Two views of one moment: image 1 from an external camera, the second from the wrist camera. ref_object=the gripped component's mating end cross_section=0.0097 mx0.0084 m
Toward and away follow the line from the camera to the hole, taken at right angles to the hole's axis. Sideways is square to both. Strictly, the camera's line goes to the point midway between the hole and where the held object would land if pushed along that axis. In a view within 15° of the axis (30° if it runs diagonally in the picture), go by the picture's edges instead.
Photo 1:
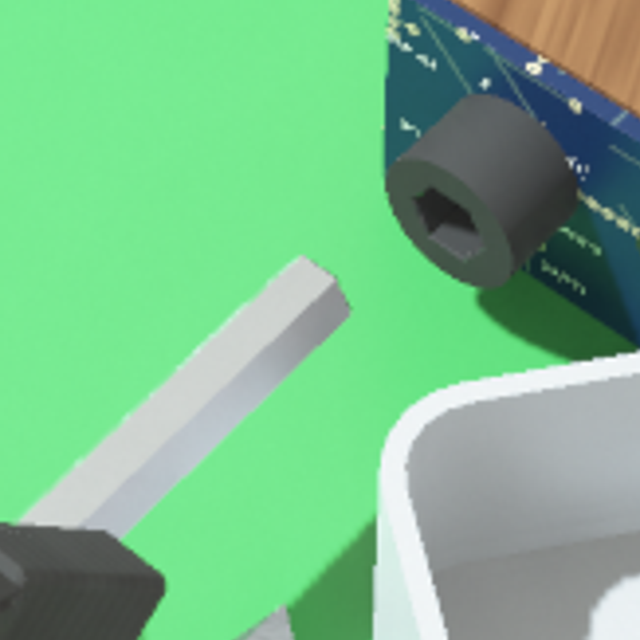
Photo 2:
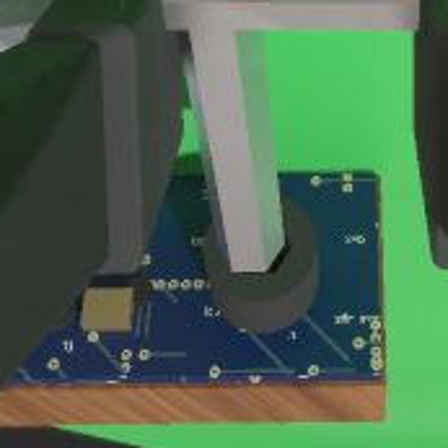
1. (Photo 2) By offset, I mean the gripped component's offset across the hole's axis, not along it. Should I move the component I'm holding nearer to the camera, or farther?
I should move it farther.
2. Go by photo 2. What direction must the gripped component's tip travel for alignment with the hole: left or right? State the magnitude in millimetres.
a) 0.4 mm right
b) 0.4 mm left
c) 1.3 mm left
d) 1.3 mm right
d
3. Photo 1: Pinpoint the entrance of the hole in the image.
(448, 224)
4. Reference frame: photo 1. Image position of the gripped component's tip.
(321, 286)
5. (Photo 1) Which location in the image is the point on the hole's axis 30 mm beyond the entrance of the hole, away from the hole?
(276, 389)
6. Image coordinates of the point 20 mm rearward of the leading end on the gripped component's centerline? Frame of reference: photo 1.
(198, 403)
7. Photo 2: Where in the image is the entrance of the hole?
(260, 245)
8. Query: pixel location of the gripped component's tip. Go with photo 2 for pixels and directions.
(251, 245)
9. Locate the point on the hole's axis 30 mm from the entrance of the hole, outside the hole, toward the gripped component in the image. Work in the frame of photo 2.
(248, 153)
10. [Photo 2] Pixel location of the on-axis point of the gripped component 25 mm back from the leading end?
(238, 159)
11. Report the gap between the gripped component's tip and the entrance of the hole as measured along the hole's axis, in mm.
22.0 mm
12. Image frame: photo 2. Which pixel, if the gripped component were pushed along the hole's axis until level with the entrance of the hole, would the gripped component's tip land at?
(259, 308)
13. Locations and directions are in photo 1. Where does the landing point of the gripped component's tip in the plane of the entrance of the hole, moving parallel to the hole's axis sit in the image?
(448, 165)
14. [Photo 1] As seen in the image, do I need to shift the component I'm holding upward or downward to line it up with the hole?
downward
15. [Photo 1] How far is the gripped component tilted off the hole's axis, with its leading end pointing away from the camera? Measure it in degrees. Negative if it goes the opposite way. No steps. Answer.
0
